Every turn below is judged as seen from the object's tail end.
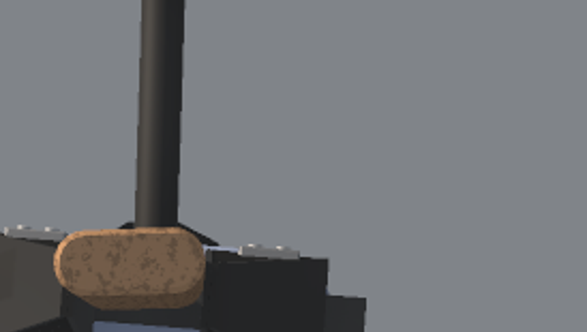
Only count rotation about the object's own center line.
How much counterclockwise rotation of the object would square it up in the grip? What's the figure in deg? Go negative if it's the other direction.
6
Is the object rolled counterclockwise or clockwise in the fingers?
clockwise
